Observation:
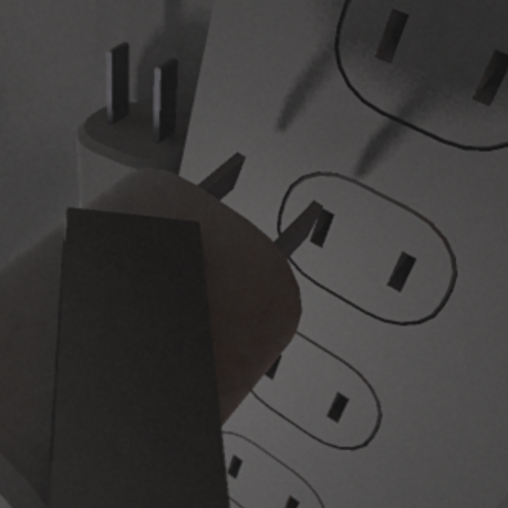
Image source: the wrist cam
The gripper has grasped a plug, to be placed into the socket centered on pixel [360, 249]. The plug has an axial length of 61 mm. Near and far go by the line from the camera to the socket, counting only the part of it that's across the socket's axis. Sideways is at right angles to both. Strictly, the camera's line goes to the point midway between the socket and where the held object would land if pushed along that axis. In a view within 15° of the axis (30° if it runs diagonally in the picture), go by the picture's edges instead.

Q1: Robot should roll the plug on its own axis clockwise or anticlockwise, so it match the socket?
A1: anticlockwise

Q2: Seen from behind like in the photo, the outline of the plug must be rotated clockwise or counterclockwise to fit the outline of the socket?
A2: counterclockwise

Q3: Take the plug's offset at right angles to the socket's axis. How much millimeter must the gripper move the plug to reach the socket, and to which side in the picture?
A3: 14 mm to the right

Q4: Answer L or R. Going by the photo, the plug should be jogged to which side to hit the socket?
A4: R

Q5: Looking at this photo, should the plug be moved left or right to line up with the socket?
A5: It should be moved right.

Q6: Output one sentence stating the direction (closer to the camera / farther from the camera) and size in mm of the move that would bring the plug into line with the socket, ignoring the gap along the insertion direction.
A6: Move it 3 mm farther from the camera.

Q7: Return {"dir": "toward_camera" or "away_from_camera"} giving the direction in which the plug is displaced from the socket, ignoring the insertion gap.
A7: {"dir": "toward_camera"}

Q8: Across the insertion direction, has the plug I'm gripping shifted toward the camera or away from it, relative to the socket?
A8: It has shifted toward the camera.
